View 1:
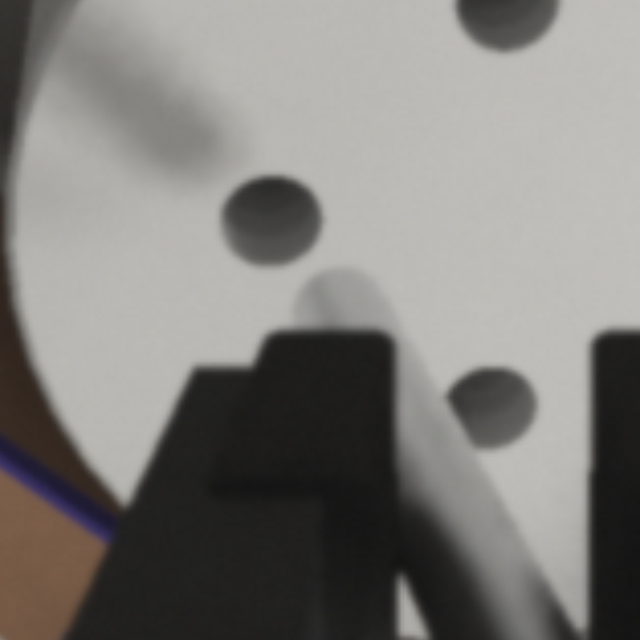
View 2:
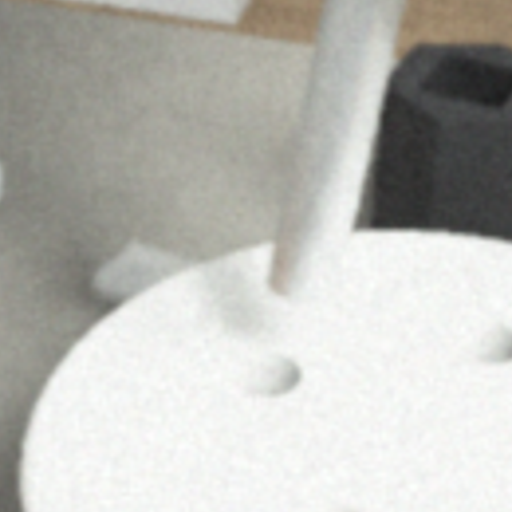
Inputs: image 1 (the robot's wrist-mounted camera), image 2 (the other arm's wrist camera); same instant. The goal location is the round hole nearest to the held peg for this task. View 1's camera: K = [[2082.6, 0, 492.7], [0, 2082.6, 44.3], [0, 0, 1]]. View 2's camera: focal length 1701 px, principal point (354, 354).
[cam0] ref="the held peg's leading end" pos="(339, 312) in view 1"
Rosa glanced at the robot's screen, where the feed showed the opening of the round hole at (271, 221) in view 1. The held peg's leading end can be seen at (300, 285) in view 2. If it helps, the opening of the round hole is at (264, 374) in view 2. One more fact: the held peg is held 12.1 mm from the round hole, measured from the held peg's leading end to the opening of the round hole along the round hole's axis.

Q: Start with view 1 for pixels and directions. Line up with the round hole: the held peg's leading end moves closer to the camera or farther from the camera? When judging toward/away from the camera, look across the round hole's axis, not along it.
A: Closer

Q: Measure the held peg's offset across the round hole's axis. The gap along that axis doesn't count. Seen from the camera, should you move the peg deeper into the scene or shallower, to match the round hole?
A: Shallower
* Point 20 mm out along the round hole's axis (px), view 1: (287, 368)
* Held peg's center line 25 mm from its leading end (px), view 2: (358, 29)

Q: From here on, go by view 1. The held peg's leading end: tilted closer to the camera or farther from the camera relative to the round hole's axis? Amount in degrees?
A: Farther, 7°

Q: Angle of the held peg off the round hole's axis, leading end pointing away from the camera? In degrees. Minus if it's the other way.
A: 7
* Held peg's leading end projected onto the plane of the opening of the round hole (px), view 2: (296, 391)

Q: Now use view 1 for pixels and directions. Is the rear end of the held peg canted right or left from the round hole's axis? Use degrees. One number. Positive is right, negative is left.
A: 7

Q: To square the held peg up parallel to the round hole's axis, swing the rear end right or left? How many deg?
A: Left, 7°
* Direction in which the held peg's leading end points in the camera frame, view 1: [-0.25, -0.25, 0.93]
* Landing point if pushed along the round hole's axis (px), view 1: (325, 228)
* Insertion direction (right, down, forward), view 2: [-0.05, 0.80, 0.60]
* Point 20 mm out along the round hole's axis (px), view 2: (269, 194)

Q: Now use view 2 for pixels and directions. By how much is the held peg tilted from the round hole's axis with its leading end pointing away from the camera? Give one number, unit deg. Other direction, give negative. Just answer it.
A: -4

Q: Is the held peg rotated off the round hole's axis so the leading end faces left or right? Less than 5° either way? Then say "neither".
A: Left

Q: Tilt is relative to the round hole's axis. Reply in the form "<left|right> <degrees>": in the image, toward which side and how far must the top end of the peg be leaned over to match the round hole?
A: left 9
